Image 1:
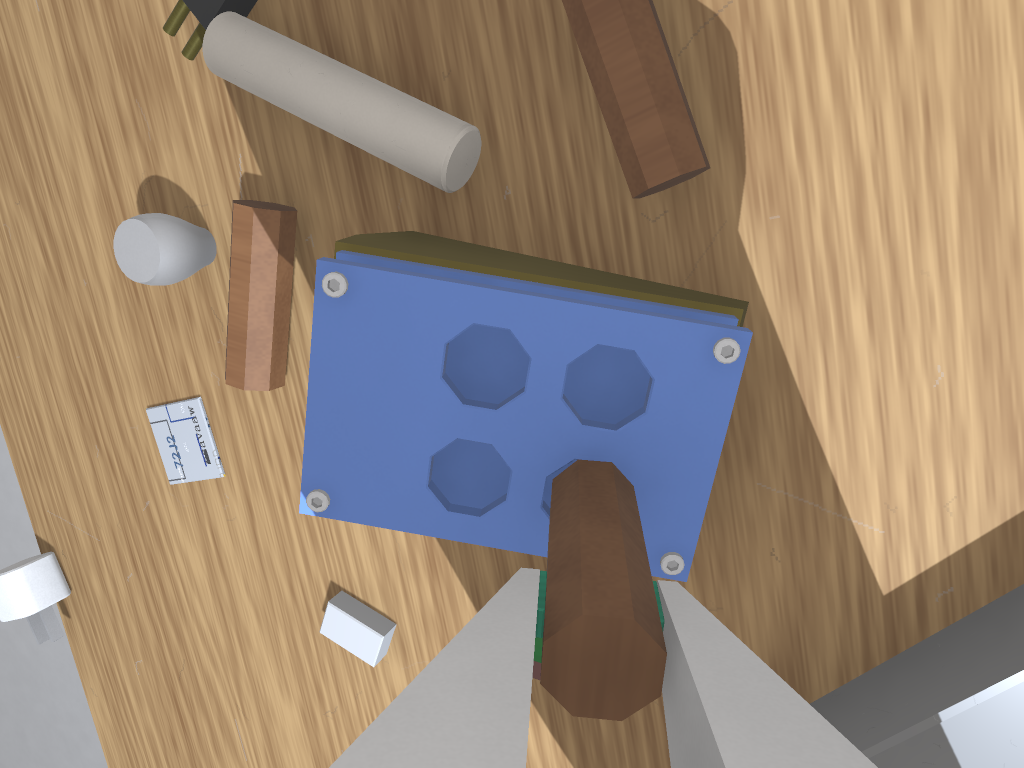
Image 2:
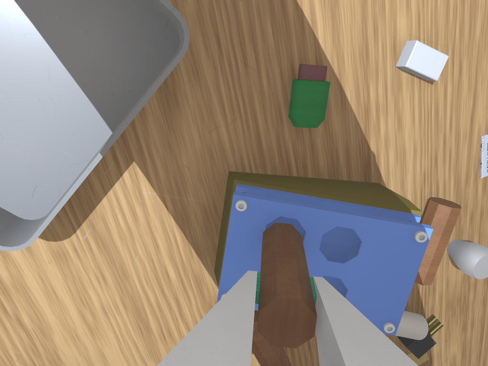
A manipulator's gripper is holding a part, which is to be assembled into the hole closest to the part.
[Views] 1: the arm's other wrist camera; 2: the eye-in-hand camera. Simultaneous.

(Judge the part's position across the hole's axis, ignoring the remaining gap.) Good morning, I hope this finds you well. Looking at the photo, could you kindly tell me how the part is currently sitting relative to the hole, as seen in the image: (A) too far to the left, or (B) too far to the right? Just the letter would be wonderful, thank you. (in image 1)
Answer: B
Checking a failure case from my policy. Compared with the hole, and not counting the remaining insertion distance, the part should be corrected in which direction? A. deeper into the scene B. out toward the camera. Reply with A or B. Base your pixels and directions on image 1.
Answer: A
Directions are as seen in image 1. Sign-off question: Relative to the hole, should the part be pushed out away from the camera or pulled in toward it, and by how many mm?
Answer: Out away from the camera, 2 mm
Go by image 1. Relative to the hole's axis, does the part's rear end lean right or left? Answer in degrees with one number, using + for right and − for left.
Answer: 0
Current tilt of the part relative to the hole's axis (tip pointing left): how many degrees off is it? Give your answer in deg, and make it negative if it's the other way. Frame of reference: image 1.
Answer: 0
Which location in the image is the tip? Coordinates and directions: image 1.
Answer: (591, 497)
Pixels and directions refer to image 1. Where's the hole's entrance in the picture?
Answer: (584, 499)
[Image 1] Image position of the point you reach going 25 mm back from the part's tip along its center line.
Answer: (594, 544)
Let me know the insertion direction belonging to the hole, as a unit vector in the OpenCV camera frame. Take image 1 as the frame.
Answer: [0.08, -0.29, 0.95]
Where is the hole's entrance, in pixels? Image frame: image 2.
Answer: (284, 236)
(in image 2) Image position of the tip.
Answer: (281, 240)
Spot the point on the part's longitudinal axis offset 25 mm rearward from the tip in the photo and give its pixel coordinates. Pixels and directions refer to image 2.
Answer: (282, 263)
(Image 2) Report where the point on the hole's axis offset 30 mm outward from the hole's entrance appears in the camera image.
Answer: (286, 263)
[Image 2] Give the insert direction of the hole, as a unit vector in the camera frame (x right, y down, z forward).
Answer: [0.08, -0.29, 0.95]
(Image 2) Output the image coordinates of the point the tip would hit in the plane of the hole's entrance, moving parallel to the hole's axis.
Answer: (281, 238)
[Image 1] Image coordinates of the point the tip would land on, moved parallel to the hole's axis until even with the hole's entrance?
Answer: (591, 493)
